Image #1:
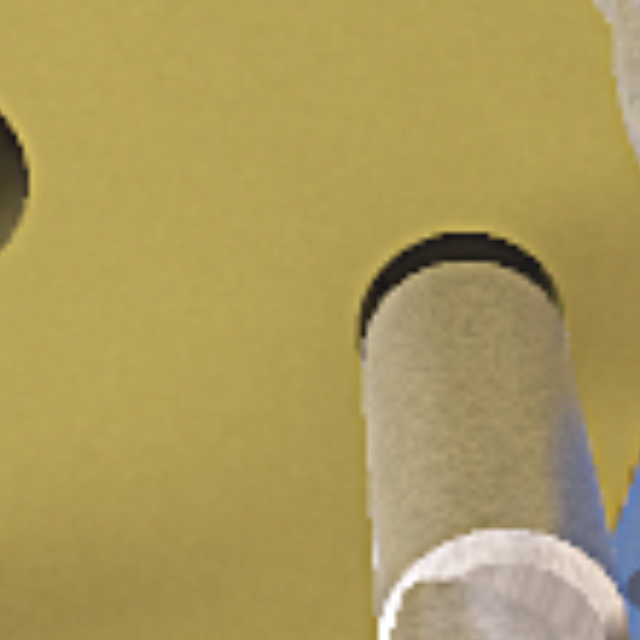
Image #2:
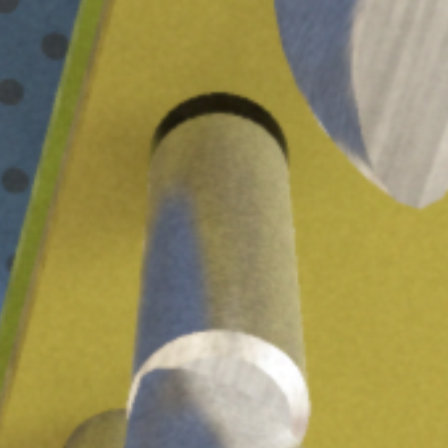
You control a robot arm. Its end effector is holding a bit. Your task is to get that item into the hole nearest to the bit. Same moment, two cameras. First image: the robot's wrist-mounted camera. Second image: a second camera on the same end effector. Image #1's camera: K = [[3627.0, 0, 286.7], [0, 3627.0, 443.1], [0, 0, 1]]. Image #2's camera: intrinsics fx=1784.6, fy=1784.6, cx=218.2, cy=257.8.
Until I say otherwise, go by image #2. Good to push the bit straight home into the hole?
Yes. It's lined up and straight, so push it straight in.
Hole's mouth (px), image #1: (461, 331)
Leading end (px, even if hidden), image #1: (464, 351)
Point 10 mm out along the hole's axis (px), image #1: (469, 391)
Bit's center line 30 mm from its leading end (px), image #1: (492, 555)
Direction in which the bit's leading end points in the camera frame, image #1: [0.00, -0.37, 0.93]
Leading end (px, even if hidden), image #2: (218, 173)
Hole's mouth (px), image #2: (218, 158)
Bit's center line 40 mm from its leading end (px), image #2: (218, 404)
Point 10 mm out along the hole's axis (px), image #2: (218, 203)
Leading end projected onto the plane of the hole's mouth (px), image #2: (218, 158)
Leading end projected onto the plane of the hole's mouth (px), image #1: (461, 331)
